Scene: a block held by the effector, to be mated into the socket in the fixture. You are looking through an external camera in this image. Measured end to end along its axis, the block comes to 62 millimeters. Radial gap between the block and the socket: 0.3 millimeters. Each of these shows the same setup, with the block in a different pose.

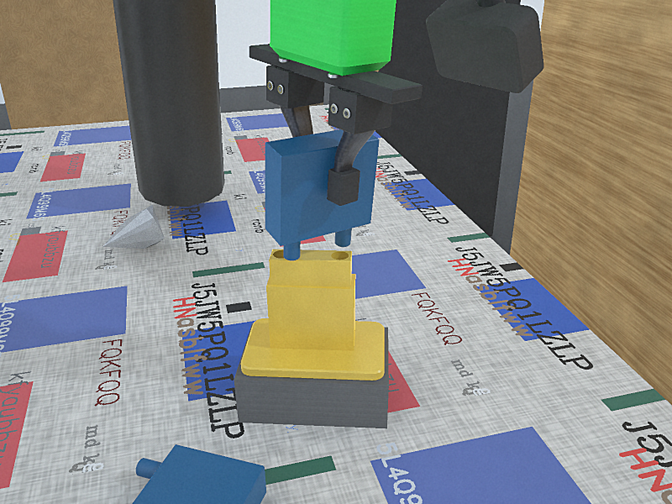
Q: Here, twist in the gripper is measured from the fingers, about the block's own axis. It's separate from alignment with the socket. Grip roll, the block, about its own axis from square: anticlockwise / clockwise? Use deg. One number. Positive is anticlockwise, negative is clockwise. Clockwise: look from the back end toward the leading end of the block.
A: -12
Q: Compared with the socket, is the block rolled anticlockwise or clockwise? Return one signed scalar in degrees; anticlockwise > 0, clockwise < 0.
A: 34
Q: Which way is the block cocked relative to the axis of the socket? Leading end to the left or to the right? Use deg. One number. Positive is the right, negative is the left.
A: -4
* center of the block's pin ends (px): [317, 249]
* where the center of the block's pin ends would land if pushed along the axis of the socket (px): [317, 251]

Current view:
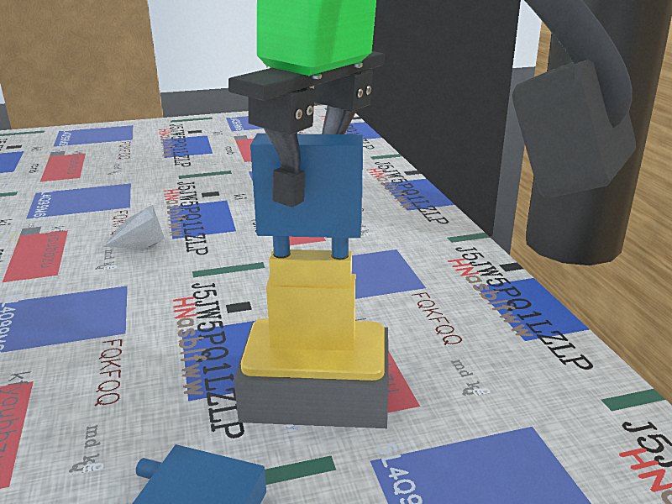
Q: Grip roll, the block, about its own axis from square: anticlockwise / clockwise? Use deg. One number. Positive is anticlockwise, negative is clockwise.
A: 29
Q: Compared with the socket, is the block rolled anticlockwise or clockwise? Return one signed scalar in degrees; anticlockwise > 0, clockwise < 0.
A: 0
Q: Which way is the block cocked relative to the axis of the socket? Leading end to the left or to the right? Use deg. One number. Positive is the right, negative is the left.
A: 0
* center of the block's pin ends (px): [310, 254]
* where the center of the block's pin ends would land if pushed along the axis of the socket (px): [310, 254]

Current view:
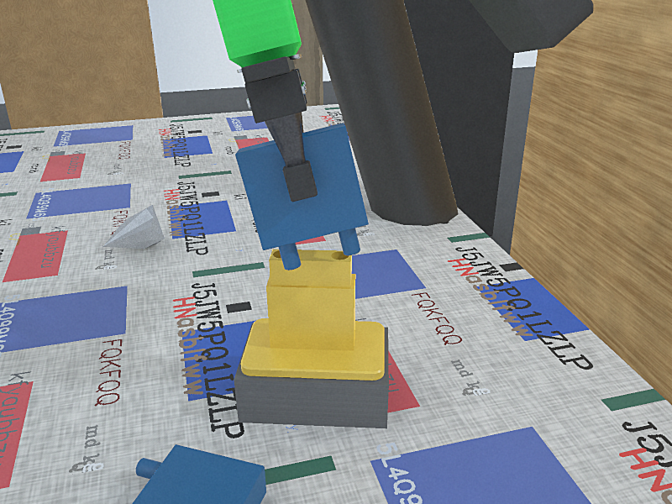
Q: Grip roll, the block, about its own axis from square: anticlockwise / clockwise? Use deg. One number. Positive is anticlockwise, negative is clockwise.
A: 0
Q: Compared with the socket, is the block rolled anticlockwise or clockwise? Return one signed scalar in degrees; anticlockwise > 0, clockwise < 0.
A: 7
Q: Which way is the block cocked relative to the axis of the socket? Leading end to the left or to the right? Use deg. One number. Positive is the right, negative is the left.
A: 13
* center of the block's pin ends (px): [322, 260]
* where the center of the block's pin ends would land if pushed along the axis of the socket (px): [322, 268]

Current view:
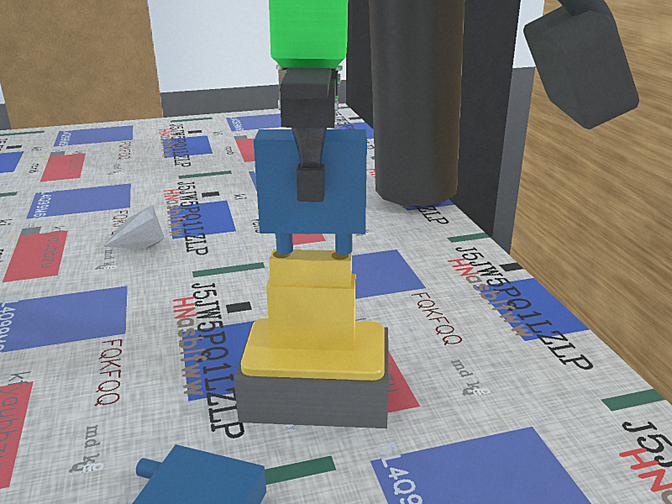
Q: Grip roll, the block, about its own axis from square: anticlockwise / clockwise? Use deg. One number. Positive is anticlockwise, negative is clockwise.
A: 0
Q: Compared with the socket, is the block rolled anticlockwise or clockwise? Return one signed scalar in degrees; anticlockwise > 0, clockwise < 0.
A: 2
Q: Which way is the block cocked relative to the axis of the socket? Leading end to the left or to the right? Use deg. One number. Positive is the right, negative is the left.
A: 0
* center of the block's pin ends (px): [314, 251]
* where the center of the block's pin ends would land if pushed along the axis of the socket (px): [314, 257]

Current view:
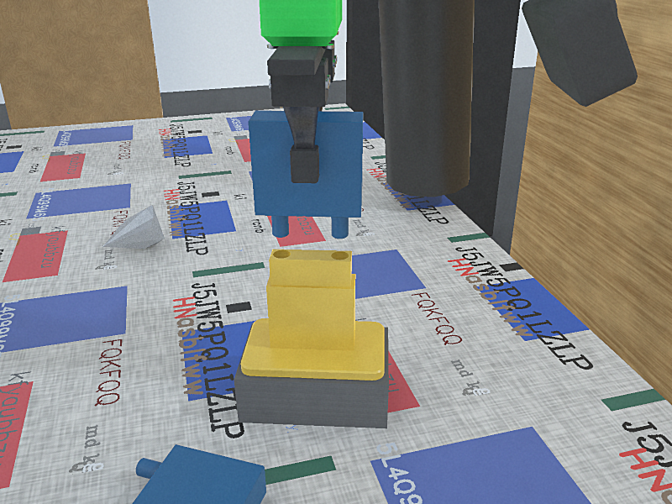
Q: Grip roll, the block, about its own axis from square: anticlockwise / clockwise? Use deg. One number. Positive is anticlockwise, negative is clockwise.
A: 0
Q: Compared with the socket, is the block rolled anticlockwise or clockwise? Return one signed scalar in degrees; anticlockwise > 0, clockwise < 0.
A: 0
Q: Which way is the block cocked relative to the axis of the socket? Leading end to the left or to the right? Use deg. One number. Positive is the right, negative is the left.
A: 0
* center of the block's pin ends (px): [310, 235]
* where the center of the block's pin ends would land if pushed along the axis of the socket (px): [310, 254]

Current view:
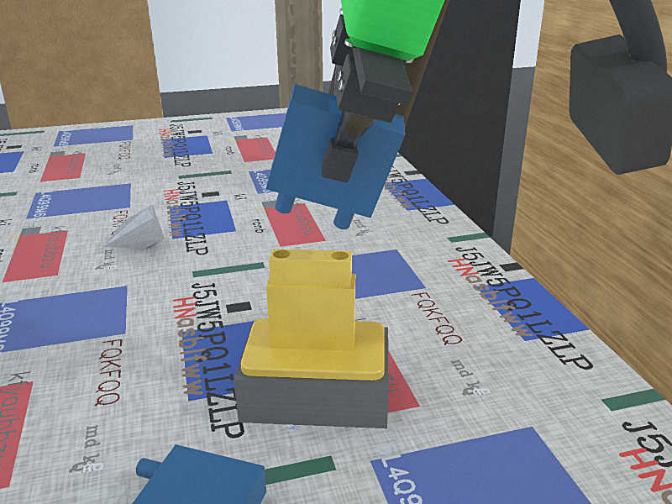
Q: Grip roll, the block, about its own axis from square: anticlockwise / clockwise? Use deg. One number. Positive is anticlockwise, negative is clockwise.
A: -6
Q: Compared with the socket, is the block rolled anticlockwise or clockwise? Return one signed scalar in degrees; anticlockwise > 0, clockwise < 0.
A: 3
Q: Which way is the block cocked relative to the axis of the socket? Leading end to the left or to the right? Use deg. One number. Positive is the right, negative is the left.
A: -17
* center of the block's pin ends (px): [312, 217]
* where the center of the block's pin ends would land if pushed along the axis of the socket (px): [313, 256]

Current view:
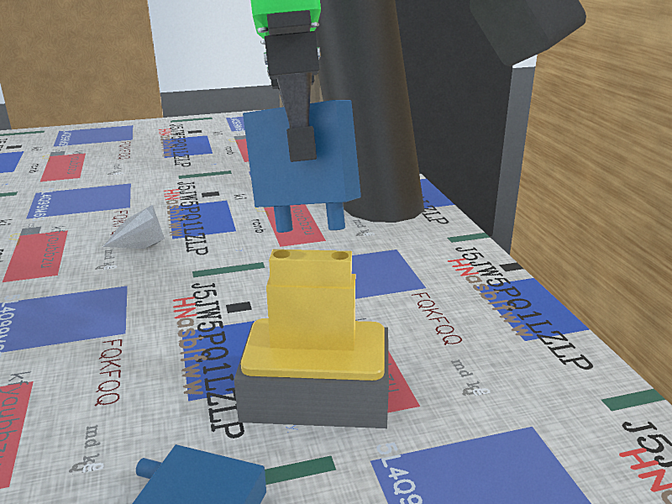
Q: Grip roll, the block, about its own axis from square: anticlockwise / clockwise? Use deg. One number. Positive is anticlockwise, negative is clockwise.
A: -31
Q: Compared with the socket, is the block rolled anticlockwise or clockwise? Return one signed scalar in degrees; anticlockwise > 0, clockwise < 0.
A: -21
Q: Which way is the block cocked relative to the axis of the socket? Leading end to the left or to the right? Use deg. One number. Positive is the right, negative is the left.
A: 5
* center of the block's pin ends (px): [310, 230]
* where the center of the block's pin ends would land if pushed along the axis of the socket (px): [311, 254]

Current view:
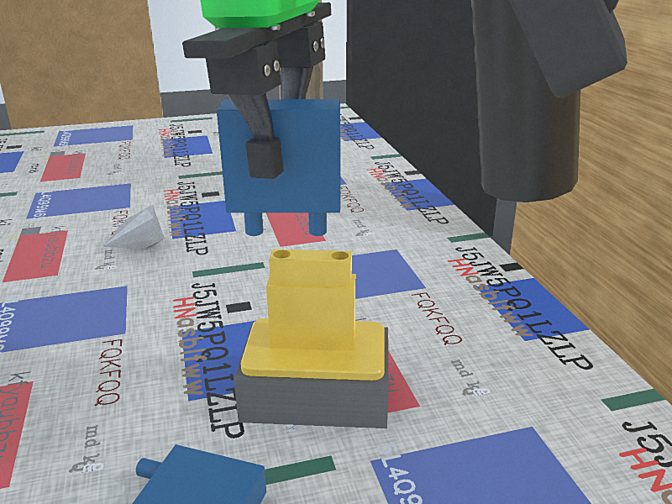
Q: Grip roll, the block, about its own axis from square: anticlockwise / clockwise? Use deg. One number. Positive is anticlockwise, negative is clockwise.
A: 20
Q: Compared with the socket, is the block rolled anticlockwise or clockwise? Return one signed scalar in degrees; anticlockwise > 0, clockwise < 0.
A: 3
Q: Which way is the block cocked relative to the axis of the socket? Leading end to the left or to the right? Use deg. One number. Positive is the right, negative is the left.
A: 0
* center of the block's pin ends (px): [286, 232]
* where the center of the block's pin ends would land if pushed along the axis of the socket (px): [288, 272]
